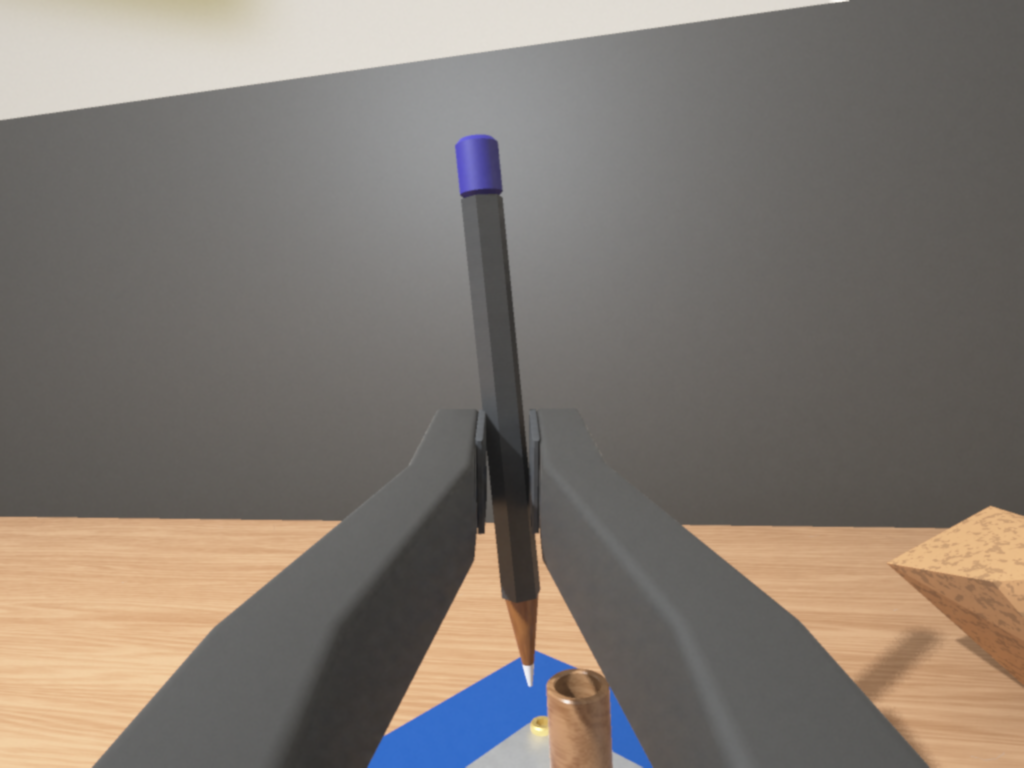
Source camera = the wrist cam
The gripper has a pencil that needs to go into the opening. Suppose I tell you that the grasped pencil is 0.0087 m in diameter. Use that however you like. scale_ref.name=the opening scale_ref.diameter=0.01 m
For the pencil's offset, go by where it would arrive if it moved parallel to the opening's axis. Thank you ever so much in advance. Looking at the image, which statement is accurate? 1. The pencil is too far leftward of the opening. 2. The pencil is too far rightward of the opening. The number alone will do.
1
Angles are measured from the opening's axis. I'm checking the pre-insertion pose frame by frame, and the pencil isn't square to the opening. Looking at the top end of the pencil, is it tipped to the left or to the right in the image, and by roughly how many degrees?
To the left, about 3°
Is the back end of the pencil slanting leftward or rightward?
It slants leftward.
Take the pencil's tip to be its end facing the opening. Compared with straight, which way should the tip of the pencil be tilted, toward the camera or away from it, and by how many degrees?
Toward the camera, 2°
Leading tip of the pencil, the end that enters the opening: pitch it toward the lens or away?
Toward the lens
